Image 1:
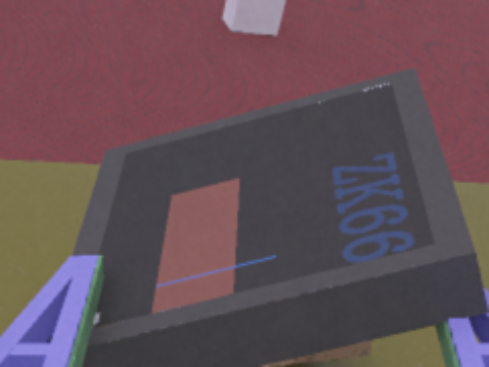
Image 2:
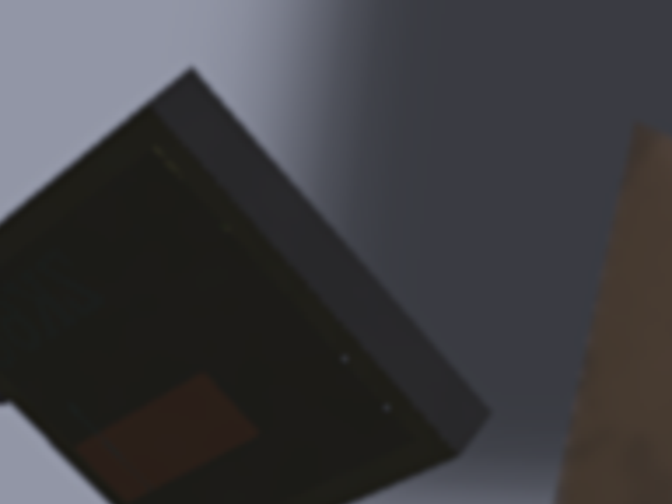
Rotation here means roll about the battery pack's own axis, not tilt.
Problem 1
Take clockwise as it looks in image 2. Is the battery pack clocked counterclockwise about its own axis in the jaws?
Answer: No

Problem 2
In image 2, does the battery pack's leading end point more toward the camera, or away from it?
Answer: Toward
